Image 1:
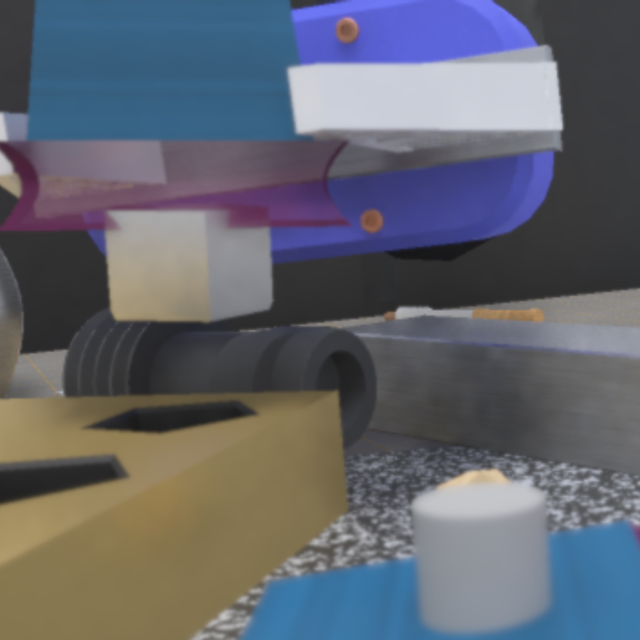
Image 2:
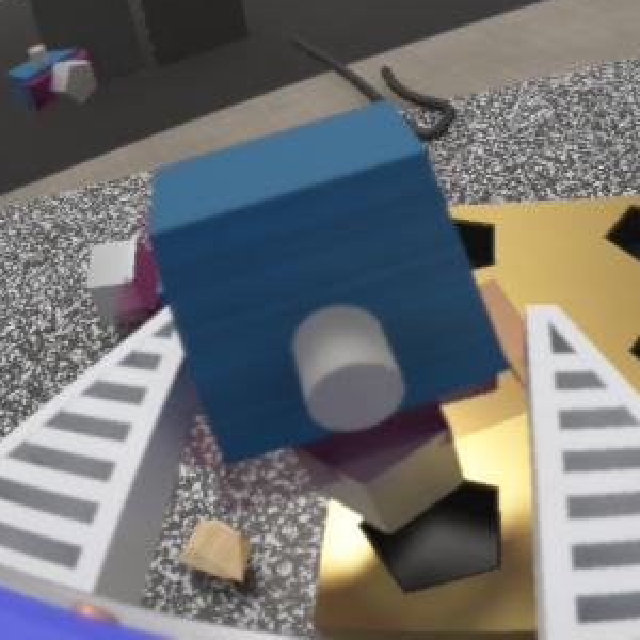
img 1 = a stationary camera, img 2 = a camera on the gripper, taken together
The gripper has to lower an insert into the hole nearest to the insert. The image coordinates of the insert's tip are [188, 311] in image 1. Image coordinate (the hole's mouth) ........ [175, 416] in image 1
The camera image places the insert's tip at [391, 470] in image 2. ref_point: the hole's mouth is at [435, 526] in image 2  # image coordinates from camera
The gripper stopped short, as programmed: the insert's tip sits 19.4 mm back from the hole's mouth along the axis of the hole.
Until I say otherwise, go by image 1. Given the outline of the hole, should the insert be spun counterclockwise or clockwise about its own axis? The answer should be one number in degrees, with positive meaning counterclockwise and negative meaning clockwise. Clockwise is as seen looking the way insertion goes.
-22

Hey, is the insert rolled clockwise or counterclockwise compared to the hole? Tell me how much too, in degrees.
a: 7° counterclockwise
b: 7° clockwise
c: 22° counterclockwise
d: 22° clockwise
c

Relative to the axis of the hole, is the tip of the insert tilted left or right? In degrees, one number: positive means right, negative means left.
-3

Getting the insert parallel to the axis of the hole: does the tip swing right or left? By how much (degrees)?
right, 3°

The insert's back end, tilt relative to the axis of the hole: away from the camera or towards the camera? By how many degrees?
towards, 3°

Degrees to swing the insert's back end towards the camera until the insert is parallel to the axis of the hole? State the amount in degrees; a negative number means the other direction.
-3

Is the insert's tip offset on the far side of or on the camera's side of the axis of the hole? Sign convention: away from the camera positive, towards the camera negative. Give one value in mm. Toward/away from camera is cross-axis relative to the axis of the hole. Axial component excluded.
-5
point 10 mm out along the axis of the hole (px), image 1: [169, 362]
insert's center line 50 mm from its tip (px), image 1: [170, 15]
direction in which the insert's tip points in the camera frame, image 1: [0.00, 0.97, 0.23]
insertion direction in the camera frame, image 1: [0.06, 0.98, 0.20]
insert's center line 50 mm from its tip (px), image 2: [315, 275]
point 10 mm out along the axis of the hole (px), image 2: [429, 504]
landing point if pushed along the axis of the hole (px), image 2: [406, 516]
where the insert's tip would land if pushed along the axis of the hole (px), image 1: [200, 418]

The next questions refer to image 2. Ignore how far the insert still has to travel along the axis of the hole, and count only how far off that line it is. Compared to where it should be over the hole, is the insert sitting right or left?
left

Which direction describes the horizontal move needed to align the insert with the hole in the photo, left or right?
Right
